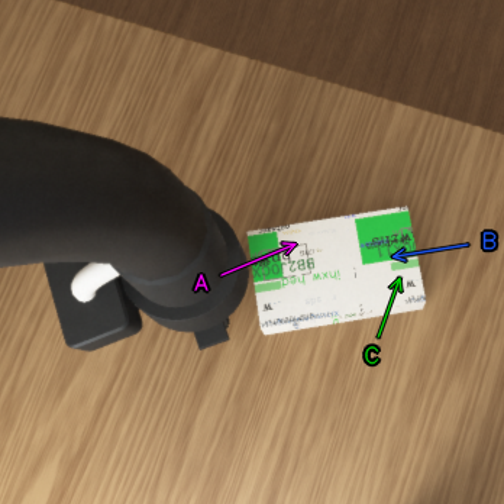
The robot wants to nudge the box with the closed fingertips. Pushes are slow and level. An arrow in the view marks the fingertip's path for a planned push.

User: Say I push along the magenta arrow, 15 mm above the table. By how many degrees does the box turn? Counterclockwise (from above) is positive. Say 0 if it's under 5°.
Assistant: -13
